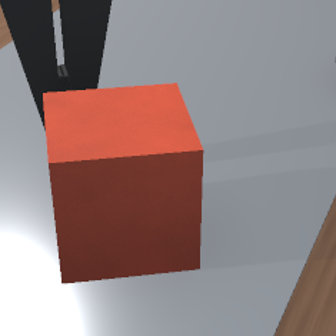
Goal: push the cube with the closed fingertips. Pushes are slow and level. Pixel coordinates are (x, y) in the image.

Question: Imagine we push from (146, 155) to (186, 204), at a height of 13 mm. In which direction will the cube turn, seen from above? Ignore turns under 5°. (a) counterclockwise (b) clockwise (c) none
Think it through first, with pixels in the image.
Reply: In the image, it goes mostly down.
The center of mass is at (120, 180). Projected to the push's height, it's at (122, 213).
The push's line passes right of the center of mass.
Pushing down, right of the center of mass, turns it clockwise.
Answer: b
